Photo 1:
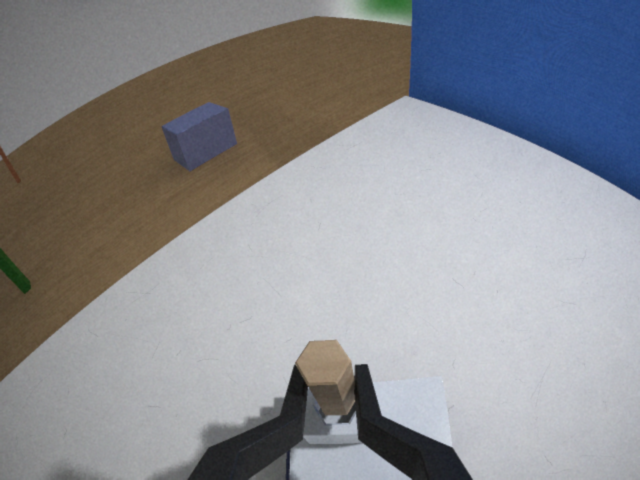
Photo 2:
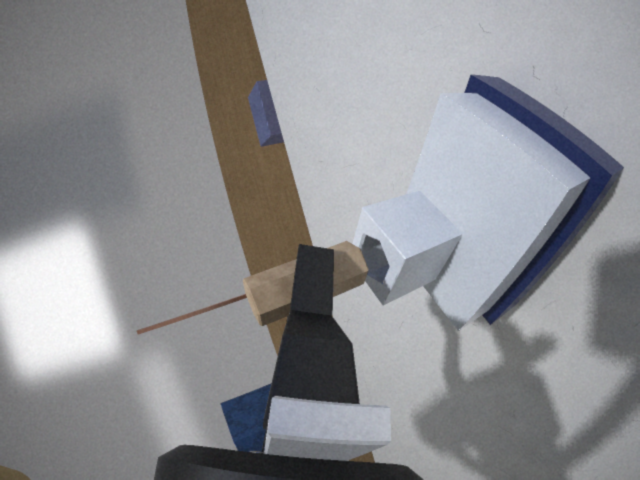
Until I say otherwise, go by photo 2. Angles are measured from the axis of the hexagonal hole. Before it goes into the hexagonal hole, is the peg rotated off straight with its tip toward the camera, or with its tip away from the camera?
It's rotated with its tip toward the camera.
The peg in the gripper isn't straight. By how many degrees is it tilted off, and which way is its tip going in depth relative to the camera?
3.6°, tip toward the camera
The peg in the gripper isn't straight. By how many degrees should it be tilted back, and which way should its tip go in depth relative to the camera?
3.6°, tip away from the camera
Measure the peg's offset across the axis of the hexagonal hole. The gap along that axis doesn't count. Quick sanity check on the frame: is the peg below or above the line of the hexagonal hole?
Above
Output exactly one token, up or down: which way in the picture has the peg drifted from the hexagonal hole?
up
